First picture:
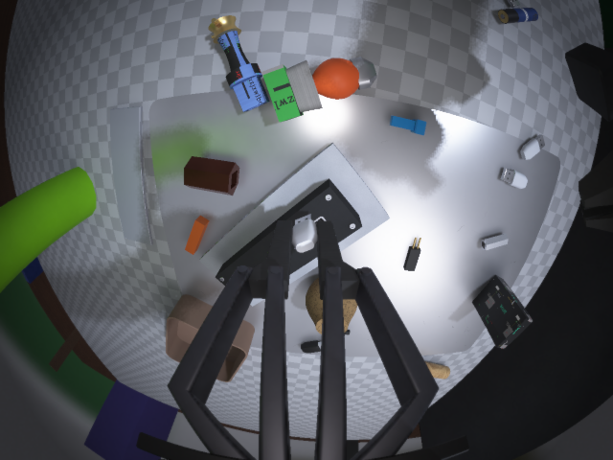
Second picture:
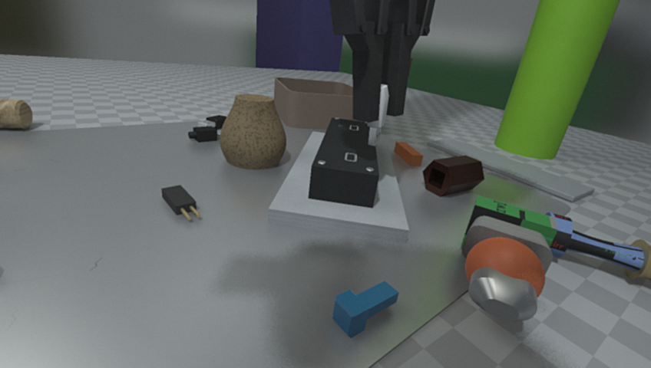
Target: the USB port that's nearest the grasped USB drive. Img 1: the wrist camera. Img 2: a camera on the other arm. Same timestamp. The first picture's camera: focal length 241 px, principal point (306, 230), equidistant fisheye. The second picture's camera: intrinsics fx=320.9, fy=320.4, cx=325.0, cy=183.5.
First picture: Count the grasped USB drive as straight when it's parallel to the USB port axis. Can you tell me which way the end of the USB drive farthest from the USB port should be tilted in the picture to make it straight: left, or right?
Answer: Left

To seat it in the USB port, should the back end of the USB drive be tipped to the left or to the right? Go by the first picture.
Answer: left

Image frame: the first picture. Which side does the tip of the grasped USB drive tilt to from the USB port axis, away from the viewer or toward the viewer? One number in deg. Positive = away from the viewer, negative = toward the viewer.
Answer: 1

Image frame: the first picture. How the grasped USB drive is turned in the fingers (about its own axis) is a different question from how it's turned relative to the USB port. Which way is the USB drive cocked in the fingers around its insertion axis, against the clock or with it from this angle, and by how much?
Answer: Against the clock, 25°

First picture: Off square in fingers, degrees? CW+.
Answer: -25°

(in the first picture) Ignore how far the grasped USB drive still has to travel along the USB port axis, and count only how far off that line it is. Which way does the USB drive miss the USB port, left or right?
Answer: left

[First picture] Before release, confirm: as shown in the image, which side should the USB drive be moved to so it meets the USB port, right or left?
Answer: Right

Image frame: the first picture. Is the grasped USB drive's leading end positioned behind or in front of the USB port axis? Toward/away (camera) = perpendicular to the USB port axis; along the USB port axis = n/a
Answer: in front

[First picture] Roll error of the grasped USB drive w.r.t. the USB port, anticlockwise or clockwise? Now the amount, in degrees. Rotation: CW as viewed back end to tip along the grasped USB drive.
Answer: clockwise, 17°

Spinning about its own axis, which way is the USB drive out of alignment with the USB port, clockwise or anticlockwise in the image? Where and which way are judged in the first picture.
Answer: It's out clockwise.
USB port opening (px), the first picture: (317, 224)
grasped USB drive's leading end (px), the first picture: (304, 219)
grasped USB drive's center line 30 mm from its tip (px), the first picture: (304, 241)
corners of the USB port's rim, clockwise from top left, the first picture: (308, 227), (321, 217), (325, 222), (312, 232)
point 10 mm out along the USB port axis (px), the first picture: (316, 231)
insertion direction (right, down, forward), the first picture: [0.07, -0.47, 0.88]
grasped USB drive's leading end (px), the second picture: (373, 142)
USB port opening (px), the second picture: (351, 157)
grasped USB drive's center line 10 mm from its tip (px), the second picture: (375, 127)
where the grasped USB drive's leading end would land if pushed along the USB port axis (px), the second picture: (370, 159)
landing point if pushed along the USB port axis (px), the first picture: (305, 212)

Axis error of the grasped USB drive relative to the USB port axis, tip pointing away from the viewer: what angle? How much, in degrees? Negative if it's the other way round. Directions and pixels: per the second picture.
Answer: 5
